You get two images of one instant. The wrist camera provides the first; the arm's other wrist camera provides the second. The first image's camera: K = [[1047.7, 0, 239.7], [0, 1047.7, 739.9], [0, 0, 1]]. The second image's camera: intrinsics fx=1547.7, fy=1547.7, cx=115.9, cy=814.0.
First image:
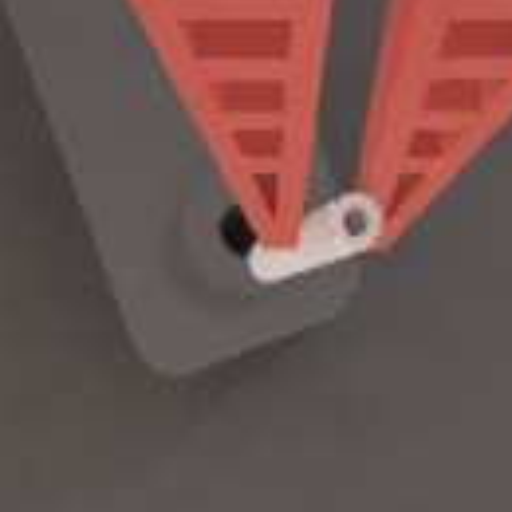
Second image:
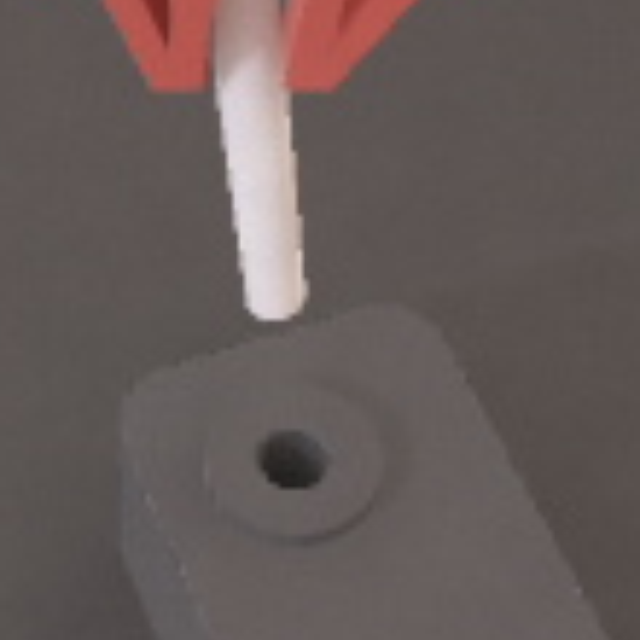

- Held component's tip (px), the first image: [268, 260]
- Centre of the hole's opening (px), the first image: [243, 229]
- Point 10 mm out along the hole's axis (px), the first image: [243, 222]
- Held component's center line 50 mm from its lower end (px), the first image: [351, 224]
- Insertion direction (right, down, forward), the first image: [0.00, -0.35, 0.94]
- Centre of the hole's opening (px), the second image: [293, 457]
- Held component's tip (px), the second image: [275, 296]
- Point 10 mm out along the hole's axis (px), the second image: [303, 408]
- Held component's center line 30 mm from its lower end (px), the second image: [251, 86]
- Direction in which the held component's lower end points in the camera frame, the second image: [0.17, 0.35, 0.92]
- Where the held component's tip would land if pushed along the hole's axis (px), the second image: [258, 411]
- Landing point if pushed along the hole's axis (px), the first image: [265, 269]
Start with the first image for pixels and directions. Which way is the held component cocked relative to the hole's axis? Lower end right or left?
Left
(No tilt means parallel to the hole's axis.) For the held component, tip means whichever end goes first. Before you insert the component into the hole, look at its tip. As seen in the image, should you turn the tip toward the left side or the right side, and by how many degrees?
The right side, 10.2 degrees
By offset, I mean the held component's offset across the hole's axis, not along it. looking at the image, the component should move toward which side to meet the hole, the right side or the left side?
the left side
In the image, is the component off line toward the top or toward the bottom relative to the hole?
Toward the bottom
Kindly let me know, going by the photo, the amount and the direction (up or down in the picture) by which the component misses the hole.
Down, 6.7 mm
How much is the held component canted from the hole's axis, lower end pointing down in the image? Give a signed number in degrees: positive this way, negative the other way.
0.5
